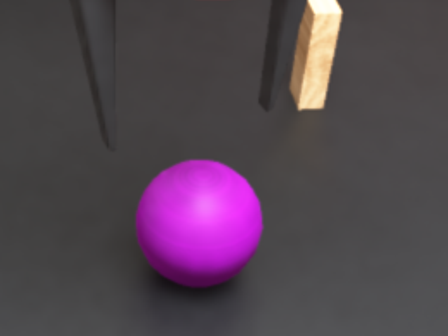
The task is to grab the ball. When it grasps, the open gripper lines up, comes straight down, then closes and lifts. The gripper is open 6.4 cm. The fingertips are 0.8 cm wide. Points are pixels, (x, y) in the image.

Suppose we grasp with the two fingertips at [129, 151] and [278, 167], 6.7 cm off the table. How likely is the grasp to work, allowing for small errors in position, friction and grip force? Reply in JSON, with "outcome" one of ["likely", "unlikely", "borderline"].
{"outcome": "unlikely"}
